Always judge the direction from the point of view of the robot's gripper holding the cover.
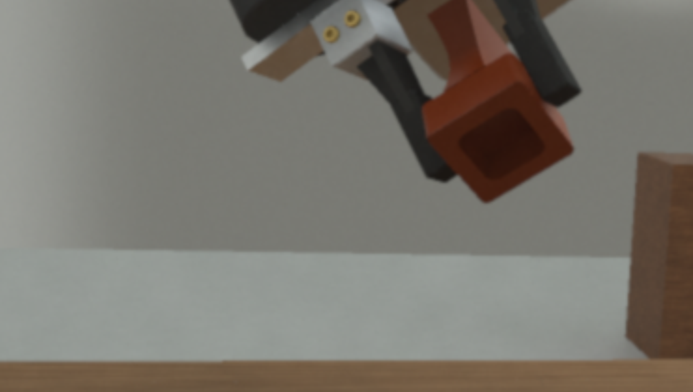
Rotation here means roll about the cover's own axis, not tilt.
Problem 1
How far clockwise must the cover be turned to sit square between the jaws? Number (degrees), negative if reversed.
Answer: 4.0
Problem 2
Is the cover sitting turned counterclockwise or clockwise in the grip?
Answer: Counterclockwise
